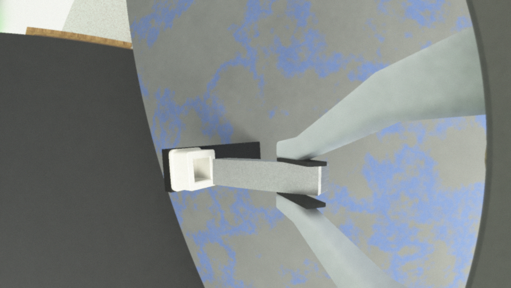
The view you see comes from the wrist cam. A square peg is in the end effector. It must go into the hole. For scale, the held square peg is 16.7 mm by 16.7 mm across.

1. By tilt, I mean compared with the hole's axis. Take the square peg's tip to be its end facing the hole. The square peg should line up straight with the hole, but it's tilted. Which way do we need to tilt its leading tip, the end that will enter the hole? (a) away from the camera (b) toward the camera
a
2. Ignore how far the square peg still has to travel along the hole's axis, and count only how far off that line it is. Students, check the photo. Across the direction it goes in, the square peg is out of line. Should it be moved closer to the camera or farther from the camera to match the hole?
Farther
